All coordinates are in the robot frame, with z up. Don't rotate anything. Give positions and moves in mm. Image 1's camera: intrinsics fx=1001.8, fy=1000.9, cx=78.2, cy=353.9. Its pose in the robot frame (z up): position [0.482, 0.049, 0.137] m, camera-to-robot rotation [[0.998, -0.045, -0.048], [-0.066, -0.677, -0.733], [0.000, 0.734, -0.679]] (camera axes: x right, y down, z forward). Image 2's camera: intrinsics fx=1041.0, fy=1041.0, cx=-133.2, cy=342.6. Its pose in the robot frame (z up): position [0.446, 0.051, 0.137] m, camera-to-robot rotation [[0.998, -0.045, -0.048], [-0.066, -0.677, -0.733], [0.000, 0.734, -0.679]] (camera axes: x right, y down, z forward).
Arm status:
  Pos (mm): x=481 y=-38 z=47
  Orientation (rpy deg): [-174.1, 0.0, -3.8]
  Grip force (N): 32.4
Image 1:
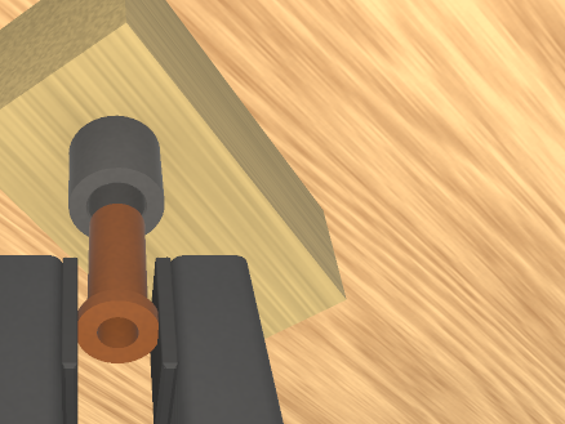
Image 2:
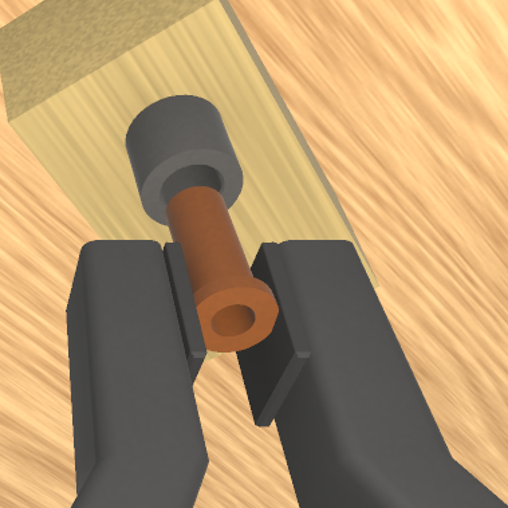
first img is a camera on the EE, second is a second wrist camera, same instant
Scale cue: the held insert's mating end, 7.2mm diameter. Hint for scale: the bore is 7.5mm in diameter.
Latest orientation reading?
[-174.1, 0.0, -3.8]
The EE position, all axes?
x=481 y=-38 z=47
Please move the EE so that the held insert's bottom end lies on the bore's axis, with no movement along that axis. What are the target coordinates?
x=481 y=-37 z=47
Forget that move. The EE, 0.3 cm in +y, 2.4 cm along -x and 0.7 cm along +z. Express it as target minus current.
x=-24 y=3 z=7
